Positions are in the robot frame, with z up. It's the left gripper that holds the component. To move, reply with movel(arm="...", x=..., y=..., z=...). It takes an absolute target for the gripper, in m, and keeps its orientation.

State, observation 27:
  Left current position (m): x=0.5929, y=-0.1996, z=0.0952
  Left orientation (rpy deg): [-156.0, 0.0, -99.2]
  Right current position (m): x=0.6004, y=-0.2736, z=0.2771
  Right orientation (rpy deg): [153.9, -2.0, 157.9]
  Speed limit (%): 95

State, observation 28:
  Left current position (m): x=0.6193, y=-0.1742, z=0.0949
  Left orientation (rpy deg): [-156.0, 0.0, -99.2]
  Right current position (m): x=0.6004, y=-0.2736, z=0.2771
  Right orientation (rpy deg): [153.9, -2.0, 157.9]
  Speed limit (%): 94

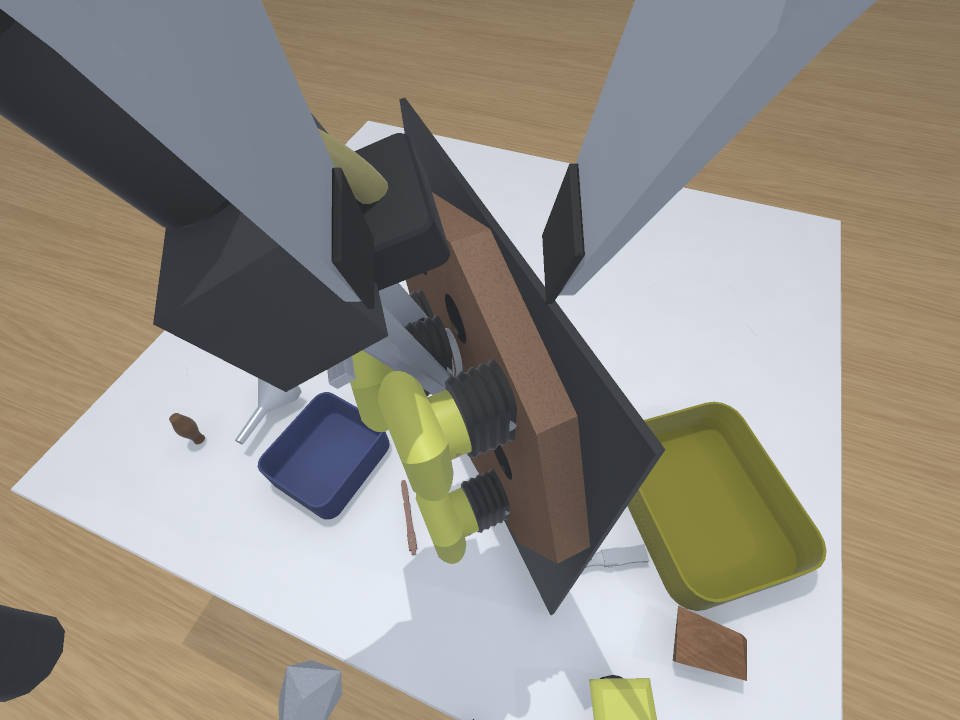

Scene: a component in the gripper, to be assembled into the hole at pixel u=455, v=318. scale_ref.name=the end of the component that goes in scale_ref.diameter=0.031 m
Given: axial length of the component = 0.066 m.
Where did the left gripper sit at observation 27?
x=0.5929, y=-0.1996, z=0.0952
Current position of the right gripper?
x=0.6004, y=-0.2736, z=0.2771
